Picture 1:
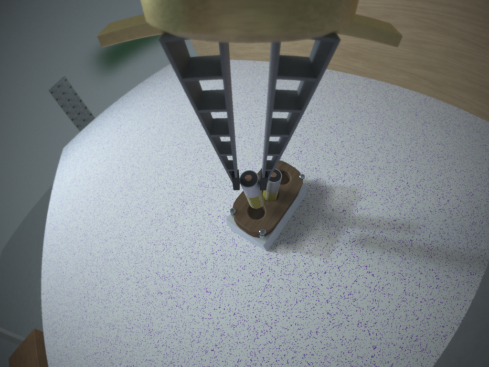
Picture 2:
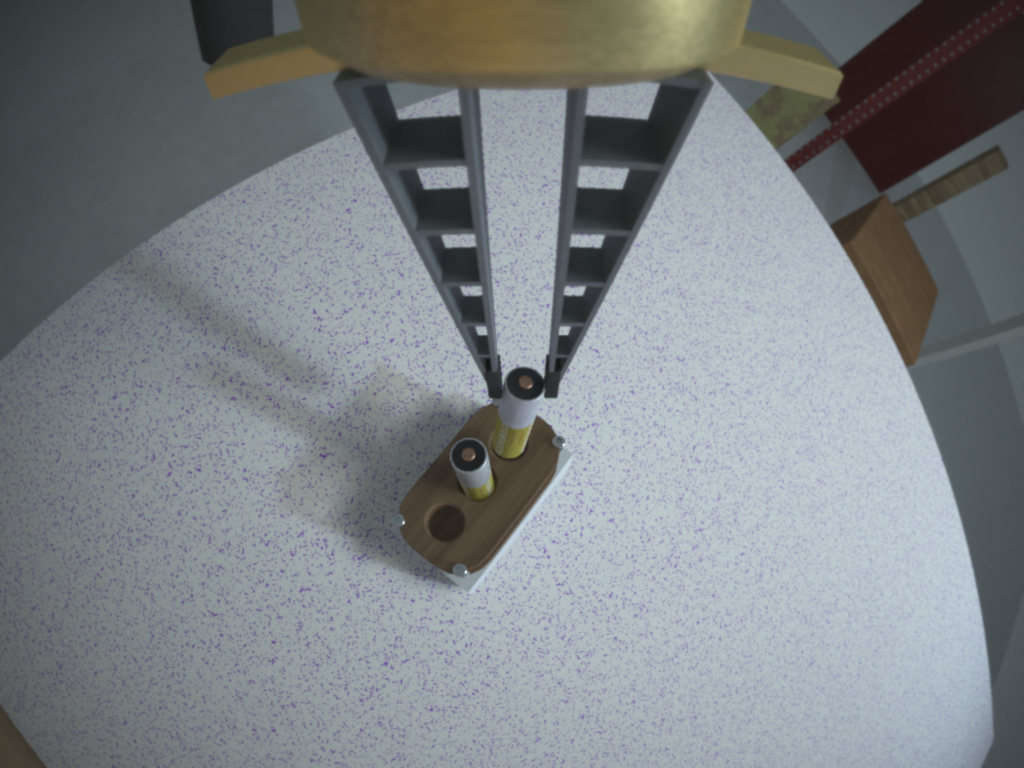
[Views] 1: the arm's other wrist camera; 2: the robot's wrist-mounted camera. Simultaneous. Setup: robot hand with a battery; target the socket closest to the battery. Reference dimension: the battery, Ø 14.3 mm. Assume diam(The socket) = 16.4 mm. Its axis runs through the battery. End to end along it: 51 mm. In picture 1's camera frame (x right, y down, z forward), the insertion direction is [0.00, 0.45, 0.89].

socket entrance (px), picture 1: (256, 211)
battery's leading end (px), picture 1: (256, 201)
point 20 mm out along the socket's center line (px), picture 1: (257, 203)
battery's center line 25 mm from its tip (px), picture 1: (253, 191)
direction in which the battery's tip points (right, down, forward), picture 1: [0.14, 0.38, 0.91]
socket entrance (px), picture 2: (508, 442)
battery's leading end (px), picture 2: (508, 443)
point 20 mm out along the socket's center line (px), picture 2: (507, 426)
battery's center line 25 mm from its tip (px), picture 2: (515, 416)
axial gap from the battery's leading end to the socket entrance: 12.5 mm
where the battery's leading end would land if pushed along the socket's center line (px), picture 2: (509, 452)
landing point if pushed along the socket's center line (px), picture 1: (256, 206)

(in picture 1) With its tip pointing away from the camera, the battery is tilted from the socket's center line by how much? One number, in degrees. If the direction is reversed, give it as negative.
4

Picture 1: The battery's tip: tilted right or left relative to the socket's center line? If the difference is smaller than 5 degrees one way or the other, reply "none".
right

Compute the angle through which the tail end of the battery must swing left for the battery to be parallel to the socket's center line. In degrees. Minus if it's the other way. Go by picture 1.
-8

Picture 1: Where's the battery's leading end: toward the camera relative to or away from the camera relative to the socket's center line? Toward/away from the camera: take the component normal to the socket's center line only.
away

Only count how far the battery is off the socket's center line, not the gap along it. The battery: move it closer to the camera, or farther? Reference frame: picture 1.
Closer
